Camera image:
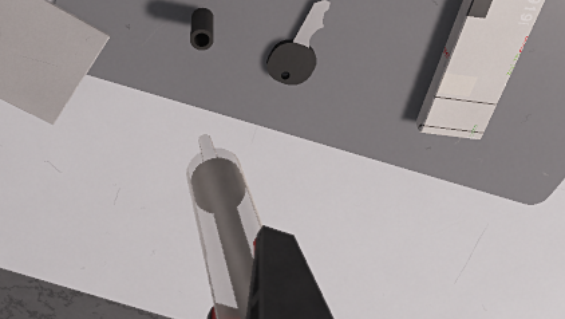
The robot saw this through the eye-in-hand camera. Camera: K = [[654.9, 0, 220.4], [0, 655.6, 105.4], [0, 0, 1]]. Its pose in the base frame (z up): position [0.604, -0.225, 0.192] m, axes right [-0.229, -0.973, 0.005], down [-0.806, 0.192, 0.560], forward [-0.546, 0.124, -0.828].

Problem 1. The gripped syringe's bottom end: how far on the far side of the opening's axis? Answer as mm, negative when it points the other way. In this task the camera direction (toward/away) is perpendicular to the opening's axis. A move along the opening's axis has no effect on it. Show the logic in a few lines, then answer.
Leading end at (204, 139), opening at (201, 40)
Gap along the axis ≈ 65.1 mm
Pushed straight in, it lands at (207, 39)
Its miss has a component of 1.1 px toward the camera
Scale that way ≈ 2.27 px/mm
Offset = 1.1 / 2.27 = 0.5 mm
=> -0.5
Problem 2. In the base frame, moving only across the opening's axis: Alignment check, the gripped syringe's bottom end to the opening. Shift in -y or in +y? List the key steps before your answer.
Move right ≈ -2.2 mm, along [-0.27, -0.96, 0.00]
Move away from the camera ≈ 0.5 mm, along [-0.96, 0.27, 0.00]
y: -2.2 × -0.96 + 0.5 × 0.27 = 2.2 mm
=> +y
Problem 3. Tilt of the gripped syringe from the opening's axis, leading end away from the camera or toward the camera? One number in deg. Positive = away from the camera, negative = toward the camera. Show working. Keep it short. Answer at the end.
Leading end at (204, 139)
50 mm back along its center line: (233, 238)
If it were straight, that would be at (201, 263)
The difference has a component of 22.2 px toward the camera
At about 2.91 px/mm, that's 22.2 / 2.91 = 7.6 mm
Its tail end leans asin(7.6 / 50) = 9° that way, so its leading end points away from the camera
=> 9
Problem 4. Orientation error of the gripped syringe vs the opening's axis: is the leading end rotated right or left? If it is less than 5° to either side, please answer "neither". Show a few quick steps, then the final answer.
Leading end at (204, 139)
50 mm back along its center line: (233, 238)
If it were straight, that would be at (201, 263)
The difference has a component of 30.4 px right
At about 4.13 px/mm, that's 30.4 / 4.13 = 7.4 mm
Its tail end leans asin(7.4 / 50) = 9° that way, so its leading end points left
=> left
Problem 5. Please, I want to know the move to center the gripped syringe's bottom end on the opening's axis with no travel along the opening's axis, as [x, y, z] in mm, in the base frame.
[0.1, 2.2, 0.0]
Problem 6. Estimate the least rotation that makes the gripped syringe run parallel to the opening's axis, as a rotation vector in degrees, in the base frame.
[-11, -6, 0]
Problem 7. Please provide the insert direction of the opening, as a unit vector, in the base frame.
[0.00, 0.00, -1.00]
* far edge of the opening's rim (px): (201, 46)
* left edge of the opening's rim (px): (193, 39)
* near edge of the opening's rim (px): (201, 32)
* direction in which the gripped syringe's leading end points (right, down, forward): [-0.16, -0.43, 0.89]
